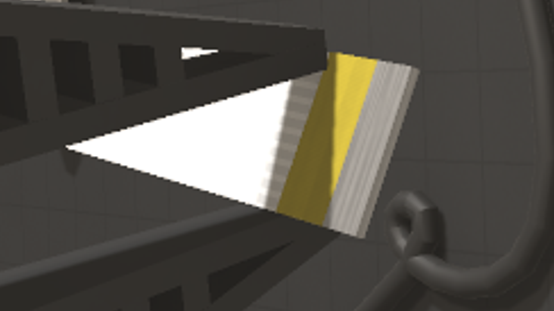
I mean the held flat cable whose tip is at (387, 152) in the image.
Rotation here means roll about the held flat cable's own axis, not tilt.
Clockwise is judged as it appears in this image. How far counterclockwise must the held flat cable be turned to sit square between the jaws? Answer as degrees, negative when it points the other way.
31
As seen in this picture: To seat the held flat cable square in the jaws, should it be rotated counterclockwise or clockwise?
counterclockwise
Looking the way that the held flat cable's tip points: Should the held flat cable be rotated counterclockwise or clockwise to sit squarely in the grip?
clockwise
